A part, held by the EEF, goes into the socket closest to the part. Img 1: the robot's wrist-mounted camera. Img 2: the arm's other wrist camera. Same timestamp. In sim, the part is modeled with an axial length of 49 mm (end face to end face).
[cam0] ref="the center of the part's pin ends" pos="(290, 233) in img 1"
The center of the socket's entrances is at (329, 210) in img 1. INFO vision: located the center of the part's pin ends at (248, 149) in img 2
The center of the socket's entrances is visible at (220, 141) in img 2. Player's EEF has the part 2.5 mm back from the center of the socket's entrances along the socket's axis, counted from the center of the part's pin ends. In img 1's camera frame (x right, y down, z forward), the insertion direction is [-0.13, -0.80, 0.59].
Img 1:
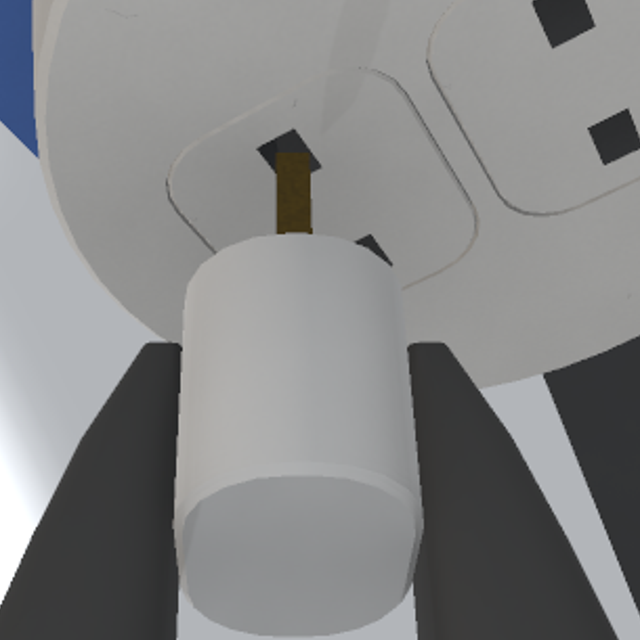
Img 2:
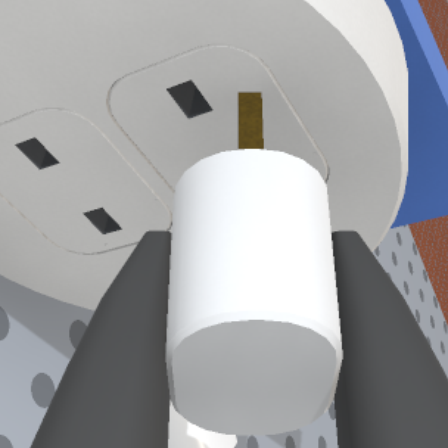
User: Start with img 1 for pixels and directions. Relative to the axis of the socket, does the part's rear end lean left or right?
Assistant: left
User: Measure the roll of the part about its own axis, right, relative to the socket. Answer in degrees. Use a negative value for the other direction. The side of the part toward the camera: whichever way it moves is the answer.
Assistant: +30
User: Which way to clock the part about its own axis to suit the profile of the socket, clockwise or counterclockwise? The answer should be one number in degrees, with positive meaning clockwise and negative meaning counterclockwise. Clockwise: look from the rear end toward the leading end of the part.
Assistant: -30
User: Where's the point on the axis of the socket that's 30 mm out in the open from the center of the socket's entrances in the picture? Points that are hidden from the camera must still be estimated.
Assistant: (371, 388)
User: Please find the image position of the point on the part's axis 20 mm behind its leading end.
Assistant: (292, 352)
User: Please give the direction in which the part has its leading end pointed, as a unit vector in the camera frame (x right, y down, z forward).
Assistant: [0.00, -0.81, 0.59]
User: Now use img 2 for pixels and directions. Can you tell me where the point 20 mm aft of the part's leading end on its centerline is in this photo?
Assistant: (249, 233)
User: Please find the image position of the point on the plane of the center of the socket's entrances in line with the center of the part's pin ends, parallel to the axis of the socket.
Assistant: (249, 140)
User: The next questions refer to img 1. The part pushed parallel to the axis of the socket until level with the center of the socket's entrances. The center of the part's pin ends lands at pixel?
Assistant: (287, 220)
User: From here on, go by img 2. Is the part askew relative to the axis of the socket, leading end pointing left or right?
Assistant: left
